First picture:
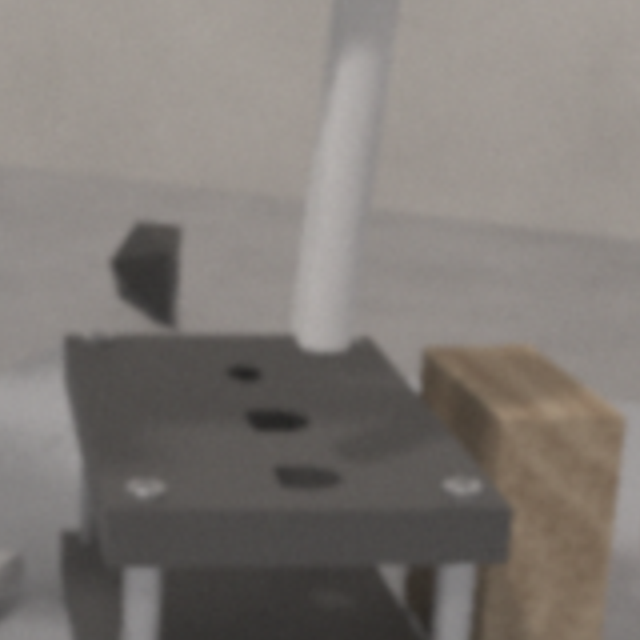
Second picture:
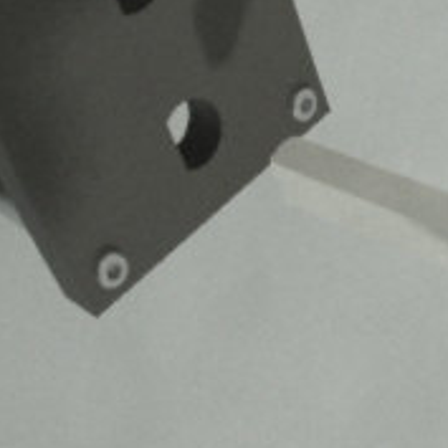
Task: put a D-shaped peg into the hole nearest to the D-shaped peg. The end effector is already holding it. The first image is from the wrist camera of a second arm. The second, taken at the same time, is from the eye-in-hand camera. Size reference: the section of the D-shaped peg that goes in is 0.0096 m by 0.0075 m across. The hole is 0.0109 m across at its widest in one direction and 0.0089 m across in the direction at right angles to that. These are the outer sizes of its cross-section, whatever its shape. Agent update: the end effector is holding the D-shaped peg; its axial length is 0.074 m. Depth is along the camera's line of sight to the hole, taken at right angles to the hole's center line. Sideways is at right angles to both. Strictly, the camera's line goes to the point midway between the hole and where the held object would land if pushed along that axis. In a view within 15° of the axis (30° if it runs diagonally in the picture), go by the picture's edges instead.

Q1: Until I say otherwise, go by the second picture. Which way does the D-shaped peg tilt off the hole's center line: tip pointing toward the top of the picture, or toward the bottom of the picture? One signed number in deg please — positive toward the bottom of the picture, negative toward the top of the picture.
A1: -0.3

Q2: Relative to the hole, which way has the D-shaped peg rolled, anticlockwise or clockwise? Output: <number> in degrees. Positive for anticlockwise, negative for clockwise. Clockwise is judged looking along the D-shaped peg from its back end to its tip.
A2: 1.3

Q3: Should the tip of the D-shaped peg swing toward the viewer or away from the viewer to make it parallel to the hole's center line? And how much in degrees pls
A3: 5.8° away

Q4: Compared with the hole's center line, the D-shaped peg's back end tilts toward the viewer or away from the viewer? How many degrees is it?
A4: 5.8° away
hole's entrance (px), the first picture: [301, 477]
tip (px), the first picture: [315, 341]
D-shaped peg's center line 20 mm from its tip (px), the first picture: [335, 193]
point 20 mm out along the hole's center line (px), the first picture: [309, 333]
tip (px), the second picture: [287, 169]
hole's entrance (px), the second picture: [193, 134]
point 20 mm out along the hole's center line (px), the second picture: [289, 175]
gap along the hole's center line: 19 mm
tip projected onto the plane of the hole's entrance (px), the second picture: [197, 130]
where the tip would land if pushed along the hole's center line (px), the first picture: [307, 477]

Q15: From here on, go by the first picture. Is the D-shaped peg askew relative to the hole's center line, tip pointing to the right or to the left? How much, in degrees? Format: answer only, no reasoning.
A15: 4.1° left

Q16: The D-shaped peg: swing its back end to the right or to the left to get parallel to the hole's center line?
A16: left
